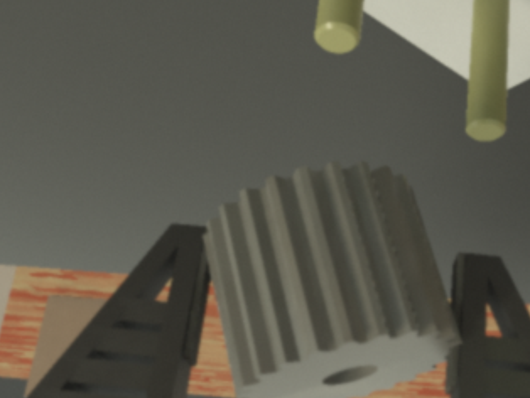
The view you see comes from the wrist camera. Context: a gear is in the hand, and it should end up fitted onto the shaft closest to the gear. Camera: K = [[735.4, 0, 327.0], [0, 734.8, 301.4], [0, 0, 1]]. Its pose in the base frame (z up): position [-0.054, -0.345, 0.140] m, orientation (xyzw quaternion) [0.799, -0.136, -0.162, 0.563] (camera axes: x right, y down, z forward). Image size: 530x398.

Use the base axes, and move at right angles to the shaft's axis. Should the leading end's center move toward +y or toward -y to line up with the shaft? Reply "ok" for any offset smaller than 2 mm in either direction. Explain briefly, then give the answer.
Move to the right ≈ 0.7 mm, along [0.89, -0.47, 0.00]
Move further from the camera ≈ 0.2 mm, along [-0.47, -0.89, 0.00]
y: 0.7 × -0.47 + 0.2 × -0.89 = -0.5 mm
Final answer: ok
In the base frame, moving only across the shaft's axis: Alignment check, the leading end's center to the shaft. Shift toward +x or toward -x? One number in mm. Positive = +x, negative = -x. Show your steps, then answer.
Move to the right ≈ 0.7 mm, along [0.89, -0.47, 0.00]
Move further from the camera ≈ 0.2 mm, along [-0.47, -0.89, 0.00]
x: 0.7 × 0.89 + 0.2 × -0.47 = 0.5 mm
Final answer: 0.5
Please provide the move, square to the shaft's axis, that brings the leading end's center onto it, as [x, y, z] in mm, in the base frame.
[0.6, -0.5, 0.0]
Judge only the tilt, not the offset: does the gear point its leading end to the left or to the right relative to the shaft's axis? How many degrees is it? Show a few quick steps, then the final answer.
Leading end at x=309, y=221
20 mm back along its center line: x=343, y=350
If it were straight, that would be at x=292, y=355
The difference has a component of 49.6 px to the right
At about 7.39 px/mm, that's 49.6 / 7.39 = 6.7 mm
Its back end leans asin(6.7 / 20) = 20° that way, so its leading end points to the left
Final answer: 20° left
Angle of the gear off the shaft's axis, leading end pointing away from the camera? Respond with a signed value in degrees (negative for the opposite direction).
4
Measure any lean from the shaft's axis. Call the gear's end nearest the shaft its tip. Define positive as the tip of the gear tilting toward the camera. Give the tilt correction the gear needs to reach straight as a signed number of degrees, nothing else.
4
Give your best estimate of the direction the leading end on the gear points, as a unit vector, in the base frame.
[-0.32, 0.10, -0.94]
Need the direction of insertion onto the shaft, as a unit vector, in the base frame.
[0.00, 0.00, -1.00]
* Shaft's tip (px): x=336, y=40
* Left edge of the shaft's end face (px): x=318, y=38
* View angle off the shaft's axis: 52°
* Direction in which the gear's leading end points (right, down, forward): [-0.24, -0.91, 0.34]
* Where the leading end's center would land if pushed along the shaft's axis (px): x=332, y=39
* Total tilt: 20°
